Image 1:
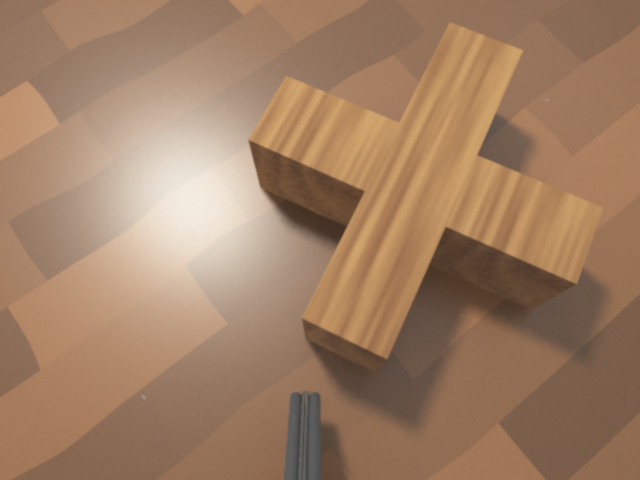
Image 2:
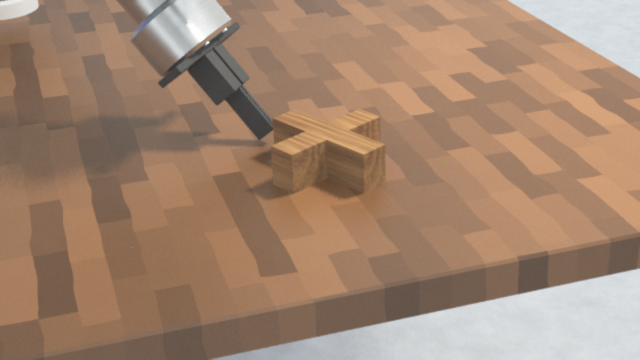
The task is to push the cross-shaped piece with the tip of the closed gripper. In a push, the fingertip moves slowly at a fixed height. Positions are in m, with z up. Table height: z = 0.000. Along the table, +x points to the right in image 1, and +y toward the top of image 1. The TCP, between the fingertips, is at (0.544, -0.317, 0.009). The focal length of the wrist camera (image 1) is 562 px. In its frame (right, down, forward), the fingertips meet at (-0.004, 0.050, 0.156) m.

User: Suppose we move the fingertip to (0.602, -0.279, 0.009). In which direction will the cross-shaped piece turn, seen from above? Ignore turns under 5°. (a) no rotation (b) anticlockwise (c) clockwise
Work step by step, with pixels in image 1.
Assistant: The push goes from (305, 419) to (500, 285).
In image 1, it goes mostly right.
The center of mass is at (412, 196). Projected to the push's height, it's at (408, 206).
The push's line passes below the center of mass.
Pushing right, below the center of mass, turns it counterclockwise.
Answer: b

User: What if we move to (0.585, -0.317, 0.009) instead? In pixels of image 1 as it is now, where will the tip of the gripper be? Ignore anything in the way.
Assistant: (454, 419)
